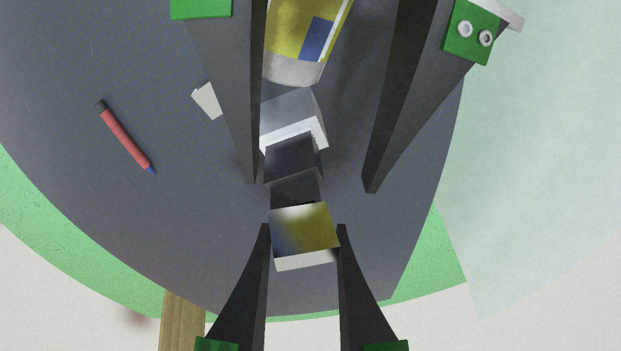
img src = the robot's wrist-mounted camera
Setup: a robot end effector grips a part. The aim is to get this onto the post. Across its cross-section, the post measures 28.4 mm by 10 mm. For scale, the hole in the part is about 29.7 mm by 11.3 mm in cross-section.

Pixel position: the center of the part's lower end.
(296, 213)
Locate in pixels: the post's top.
(296, 209)
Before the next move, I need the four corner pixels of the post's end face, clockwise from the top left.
(270, 211), (316, 198), (322, 207), (277, 220)
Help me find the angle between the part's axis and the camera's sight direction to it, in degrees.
50 degrees
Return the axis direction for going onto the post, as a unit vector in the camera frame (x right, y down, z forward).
[-0.09, -0.72, 0.69]
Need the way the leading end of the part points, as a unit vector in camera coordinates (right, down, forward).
[-0.21, -0.63, 0.74]
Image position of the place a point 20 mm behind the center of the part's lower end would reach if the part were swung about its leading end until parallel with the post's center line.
(299, 244)
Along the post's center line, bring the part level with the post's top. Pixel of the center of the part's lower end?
(296, 209)
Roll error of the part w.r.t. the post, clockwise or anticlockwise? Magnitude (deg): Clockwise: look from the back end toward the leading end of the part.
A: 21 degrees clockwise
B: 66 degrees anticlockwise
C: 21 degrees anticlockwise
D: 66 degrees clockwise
A
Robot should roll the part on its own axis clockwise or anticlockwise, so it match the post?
anticlockwise
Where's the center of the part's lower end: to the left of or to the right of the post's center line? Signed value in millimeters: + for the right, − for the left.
0.2
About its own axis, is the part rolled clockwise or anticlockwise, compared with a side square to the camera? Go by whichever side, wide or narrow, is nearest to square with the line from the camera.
Clockwise
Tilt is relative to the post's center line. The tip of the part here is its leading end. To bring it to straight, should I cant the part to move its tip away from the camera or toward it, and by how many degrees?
Tip toward the camera, 6°
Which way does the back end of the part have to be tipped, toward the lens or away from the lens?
Away from the lens
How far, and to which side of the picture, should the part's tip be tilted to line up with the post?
7° to the right
